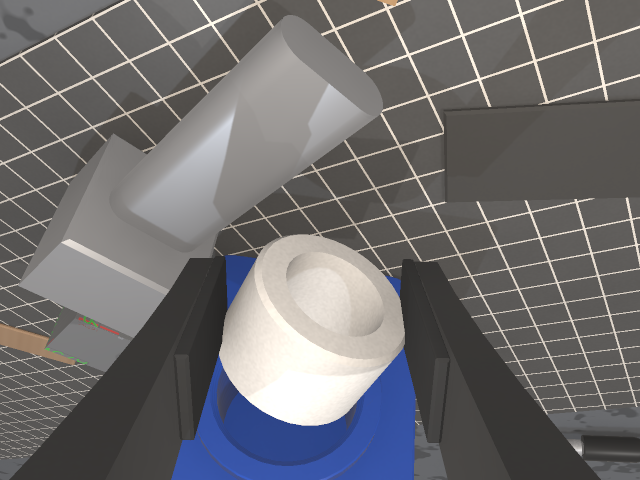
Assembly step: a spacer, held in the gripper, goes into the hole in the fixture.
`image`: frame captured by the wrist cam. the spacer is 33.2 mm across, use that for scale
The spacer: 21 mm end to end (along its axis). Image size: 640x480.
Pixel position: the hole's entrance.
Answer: [288, 387]

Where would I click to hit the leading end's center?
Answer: [291, 355]

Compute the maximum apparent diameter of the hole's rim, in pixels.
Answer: 142

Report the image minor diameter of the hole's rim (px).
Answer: 133

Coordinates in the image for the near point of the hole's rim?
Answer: [283, 459]

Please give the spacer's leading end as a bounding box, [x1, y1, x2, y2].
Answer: [217, 295, 360, 425]

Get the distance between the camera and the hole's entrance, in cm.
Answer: 15.0 cm

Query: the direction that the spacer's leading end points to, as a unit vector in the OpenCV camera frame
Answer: [-0.45, 0.69, 0.57]

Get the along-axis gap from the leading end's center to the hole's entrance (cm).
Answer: 1.98

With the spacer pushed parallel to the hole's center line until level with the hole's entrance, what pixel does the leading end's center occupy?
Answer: [289, 393]

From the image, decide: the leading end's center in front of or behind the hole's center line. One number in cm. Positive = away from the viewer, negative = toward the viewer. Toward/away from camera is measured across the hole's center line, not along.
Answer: -0.13

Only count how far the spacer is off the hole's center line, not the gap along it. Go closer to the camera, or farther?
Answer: Farther.

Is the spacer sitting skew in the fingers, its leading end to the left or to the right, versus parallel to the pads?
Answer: left

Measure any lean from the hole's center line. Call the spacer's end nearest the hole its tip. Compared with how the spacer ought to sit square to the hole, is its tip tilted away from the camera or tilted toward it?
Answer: Toward it

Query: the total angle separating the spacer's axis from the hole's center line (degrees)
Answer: 25

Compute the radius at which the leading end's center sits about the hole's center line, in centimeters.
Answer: 0.14
